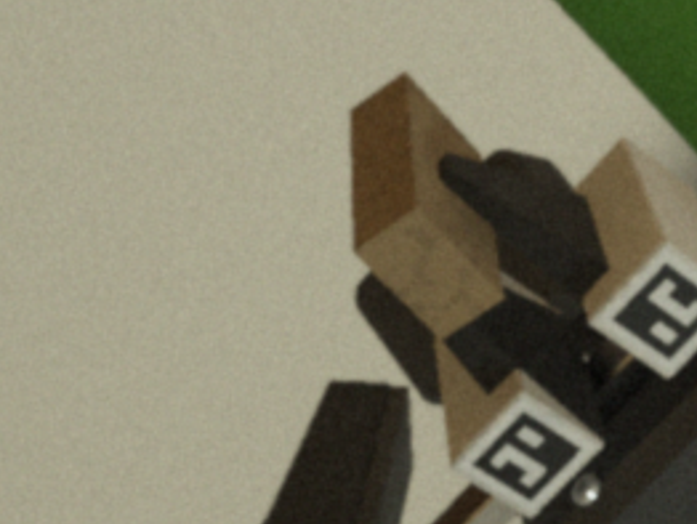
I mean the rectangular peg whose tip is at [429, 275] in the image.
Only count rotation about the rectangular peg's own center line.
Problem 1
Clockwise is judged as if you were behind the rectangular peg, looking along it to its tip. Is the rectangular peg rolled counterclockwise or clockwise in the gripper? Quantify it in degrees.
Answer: counterclockwise, 12.2 degrees
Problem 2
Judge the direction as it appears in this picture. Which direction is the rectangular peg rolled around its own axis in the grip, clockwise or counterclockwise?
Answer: clockwise
